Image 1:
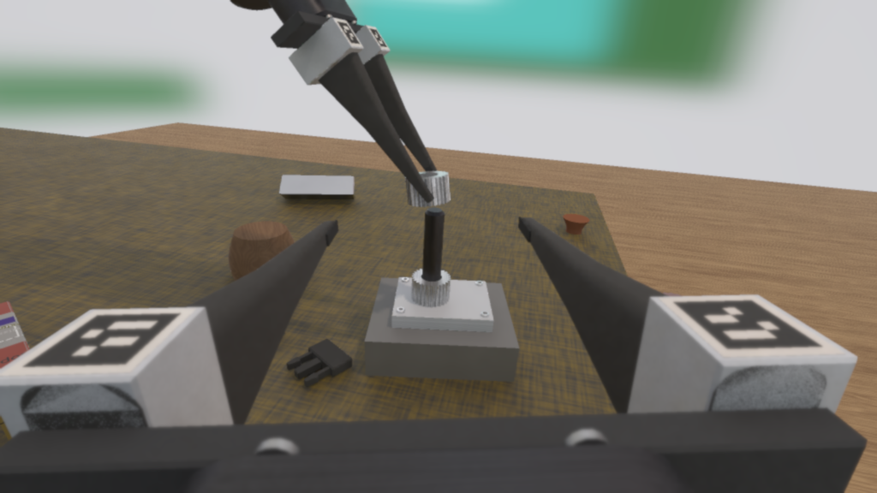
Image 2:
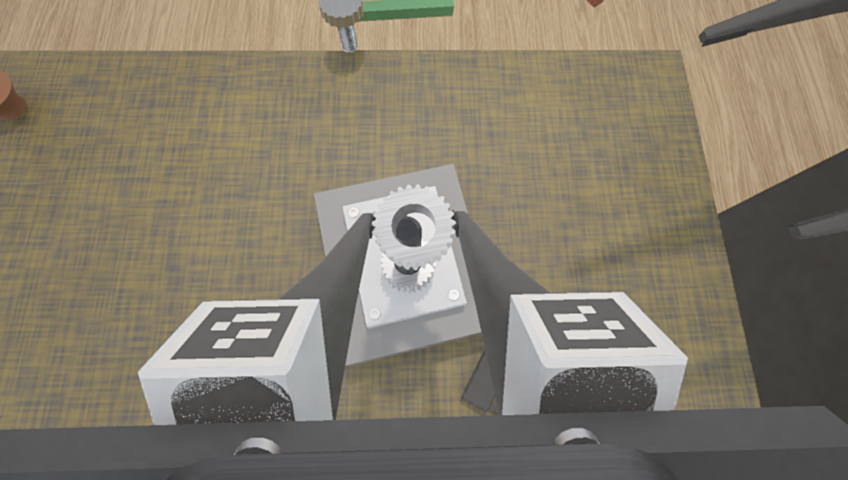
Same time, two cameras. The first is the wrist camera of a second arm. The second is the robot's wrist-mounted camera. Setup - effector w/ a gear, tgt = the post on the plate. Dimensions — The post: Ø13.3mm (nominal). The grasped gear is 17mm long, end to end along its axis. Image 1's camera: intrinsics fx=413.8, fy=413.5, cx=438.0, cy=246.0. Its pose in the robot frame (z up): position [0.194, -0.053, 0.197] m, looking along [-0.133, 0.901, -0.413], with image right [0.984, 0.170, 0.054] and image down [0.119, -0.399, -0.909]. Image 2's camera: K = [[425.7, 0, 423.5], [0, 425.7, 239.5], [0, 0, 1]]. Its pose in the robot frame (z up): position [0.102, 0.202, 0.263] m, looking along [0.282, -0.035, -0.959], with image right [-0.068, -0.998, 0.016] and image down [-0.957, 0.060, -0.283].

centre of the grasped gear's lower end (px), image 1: [429, 201]
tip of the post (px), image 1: [435, 209]
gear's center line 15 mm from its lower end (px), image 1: [426, 178]
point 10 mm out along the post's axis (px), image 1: [435, 195]
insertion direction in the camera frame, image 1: [-0.05, 0.91, 0.41]
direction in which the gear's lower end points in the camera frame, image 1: [0.09, 0.94, 0.34]
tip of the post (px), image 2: [405, 230]
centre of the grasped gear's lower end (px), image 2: [415, 232]
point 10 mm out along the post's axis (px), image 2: [404, 221]
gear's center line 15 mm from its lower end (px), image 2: [413, 226]
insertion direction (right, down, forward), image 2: [-0.02, 0.28, 0.96]
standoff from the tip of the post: 7 mm
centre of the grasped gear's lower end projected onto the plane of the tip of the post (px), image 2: [415, 238]
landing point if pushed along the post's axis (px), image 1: [428, 211]

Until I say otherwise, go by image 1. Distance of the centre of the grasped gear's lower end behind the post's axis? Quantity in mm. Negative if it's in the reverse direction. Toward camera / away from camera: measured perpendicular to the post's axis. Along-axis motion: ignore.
-3

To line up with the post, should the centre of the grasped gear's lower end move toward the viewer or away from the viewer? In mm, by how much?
away, 3 mm

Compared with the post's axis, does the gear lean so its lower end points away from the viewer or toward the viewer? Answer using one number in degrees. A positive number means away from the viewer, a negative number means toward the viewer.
-4.4

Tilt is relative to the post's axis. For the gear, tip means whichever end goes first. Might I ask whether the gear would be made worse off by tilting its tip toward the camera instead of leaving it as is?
Yes

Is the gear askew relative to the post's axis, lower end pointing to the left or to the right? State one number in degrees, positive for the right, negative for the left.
8.1

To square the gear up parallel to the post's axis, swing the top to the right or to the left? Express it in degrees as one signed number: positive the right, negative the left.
8.1

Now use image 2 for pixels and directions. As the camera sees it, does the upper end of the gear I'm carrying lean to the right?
No

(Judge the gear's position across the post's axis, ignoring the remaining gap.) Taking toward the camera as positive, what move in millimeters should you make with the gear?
-3 mm

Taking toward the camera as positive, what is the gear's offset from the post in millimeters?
3 mm
